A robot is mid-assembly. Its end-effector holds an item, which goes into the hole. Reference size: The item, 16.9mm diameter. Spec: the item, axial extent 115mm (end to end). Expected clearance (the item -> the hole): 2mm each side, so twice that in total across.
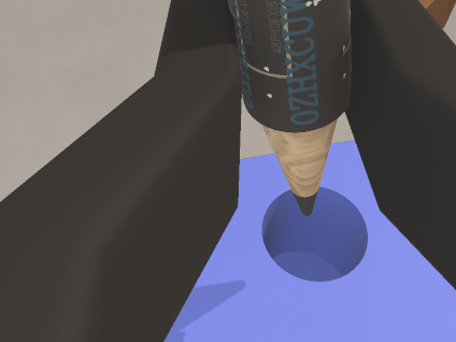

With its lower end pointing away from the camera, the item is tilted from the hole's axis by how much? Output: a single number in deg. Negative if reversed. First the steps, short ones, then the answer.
If it were straight, the item would be seen about 29° from end-on
It's seen about 35° from end-on
Its upper end leans 35 - 29 = 6° away from the camera, so its lower end points towards the camera
Final answer: -6

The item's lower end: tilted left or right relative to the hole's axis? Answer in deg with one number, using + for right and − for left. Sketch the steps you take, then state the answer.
Lower end at (307, 212)
30 mm back along its center line: (297, 100)
If it were straight, that would be at (326, 117)
The difference has a component of 32.1 px left
At about 6.51 px/mm, that's 32.1 / 6.51 = 4.9 mm
Its upper end leans asin(4.9 / 30) = 9° that way, so its lower end points right
Final answer: +9

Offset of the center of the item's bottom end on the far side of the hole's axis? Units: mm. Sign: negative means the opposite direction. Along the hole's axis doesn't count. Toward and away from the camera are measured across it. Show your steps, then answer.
Lower end at (307, 212), hole at (314, 231)
Gap along the axis ≈ 14.7 mm
Pushed straight in, it lands at (299, 248)
Its miss has a component of 19.7 px towards the camera
Scale that way ≈ 4.57 px/mm
Offset = 19.7 / 4.57 = 4.3 mm
Final answer: -4.3

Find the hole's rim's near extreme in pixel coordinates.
(304, 279)

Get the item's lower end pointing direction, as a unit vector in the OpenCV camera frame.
[0.15, 0.71, 0.68]

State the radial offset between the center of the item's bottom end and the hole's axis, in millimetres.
4.8
